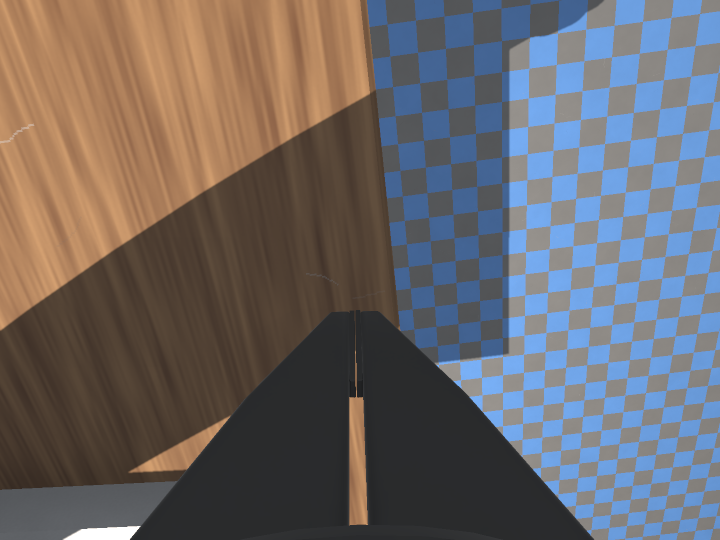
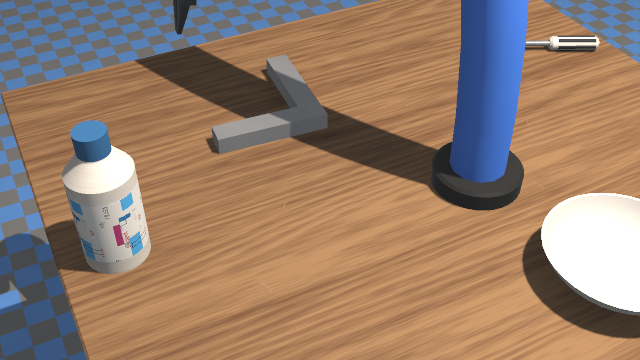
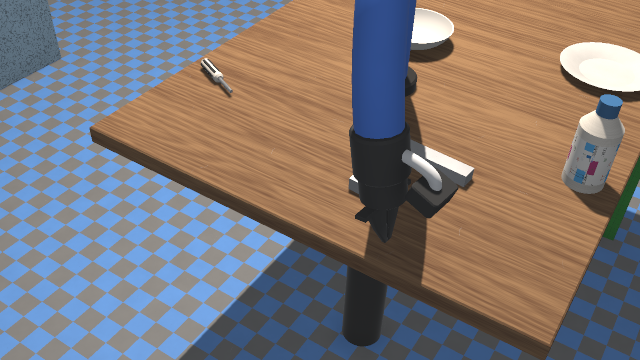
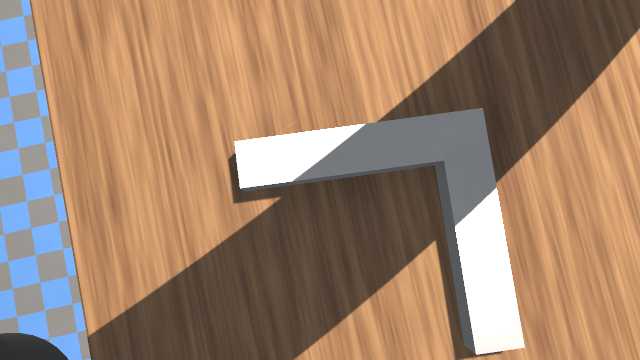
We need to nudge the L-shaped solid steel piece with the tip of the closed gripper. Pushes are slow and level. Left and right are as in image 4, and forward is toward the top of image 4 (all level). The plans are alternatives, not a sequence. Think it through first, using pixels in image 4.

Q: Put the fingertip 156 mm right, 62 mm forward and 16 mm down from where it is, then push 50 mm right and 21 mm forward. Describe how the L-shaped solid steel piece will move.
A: Center of mass: [410, 193]
Path: [419, 254] to [514, 212]
Looking along the push, its line passes 30 mm right of the center of mass.
Pushing on the right turns it counterclockwise.
Answer: It slides, and turns counterclockwise by about 25° (seen from above).

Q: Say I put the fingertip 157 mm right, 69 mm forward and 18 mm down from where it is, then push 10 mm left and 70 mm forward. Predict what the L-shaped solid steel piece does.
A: Center of mass: [410, 193]
Path: [420, 240] to [399, 106]
Looking along the push, its line passes 1 mm right of the center of mass.
That leaves almost no lever to turn it.
Answer: It slides along with almost no turn.

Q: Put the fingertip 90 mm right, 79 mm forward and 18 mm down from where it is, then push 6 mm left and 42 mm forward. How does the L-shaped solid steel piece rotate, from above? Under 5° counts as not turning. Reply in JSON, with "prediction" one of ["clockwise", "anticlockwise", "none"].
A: Center of mass: [410, 193]
Path: [289, 220] to [279, 140]
Looking along the push, its line passes 65 mm left of the center of mass.
Pushing on the left turns it clockwise.
Answer: {"prediction": "clockwise"}

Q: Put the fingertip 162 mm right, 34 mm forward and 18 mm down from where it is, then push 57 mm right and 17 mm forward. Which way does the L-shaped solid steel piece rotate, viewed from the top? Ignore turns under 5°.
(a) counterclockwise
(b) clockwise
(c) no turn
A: Center of mass: [410, 193]
Path: [431, 309] to [541, 274]
Looking along the push, its line passes 59 mm right of the center of mass.
Pushing on the right turns it counterclockwise.
Answer: a

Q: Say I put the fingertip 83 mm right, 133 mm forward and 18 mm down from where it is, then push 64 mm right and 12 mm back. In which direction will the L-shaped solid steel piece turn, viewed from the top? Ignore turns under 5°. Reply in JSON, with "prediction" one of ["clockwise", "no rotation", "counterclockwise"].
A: Center of mass: [410, 193]
Path: [277, 118] to [397, 141]
Looking along the push, its line passes 26 mm left of the center of mass.
The fingertip meets that side 71° from head-on, so it slides along it, and the force ends up near the center of mass.
Answer: {"prediction": "no rotation"}

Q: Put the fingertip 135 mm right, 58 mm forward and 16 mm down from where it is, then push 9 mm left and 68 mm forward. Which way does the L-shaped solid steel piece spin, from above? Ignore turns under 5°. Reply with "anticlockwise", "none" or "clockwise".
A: Center of mass: [410, 193]
Path: [378, 261] to [359, 130]
Looking along the push, its line passes 22 mm left of the center of mass.
Pushing on the left turns it clockwise.
Answer: clockwise
